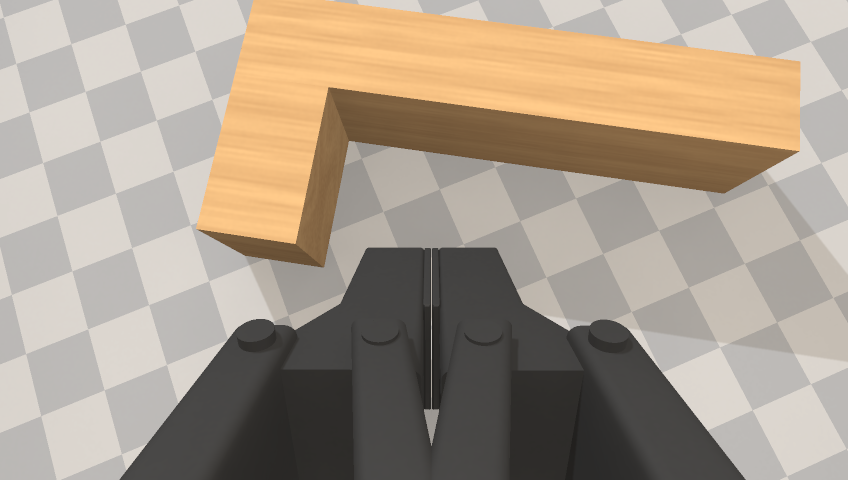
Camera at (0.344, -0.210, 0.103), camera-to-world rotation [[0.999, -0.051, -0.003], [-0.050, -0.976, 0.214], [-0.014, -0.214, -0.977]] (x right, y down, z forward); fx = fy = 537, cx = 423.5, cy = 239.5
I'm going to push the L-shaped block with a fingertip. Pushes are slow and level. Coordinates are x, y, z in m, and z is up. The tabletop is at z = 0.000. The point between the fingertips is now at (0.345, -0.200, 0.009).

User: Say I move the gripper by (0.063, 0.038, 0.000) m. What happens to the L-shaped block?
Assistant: It slides, and turns counterclockwise by about 20° (seen from above).
